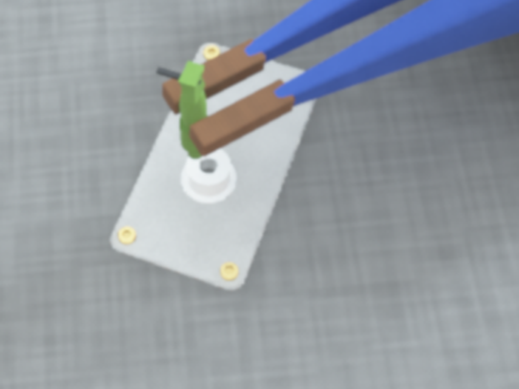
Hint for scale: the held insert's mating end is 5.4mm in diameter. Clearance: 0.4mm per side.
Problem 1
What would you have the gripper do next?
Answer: Shift the held insert 4 mm right and 2 mm away from the camera. Then guide it straight in.

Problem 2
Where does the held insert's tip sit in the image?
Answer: (195, 153)

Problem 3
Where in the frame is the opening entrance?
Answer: (208, 165)

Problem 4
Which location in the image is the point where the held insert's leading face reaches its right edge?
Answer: (203, 152)

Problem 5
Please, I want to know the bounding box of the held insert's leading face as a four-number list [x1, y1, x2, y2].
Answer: [187, 146, 203, 160]

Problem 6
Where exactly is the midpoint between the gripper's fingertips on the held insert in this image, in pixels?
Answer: (182, 120)

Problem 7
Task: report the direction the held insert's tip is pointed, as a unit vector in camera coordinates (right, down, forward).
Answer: [0.04, 0.45, 0.89]

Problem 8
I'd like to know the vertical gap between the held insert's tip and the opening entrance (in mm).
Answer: 12 mm

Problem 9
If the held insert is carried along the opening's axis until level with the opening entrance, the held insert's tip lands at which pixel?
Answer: (196, 170)

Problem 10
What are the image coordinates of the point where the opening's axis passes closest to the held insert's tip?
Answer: (207, 148)
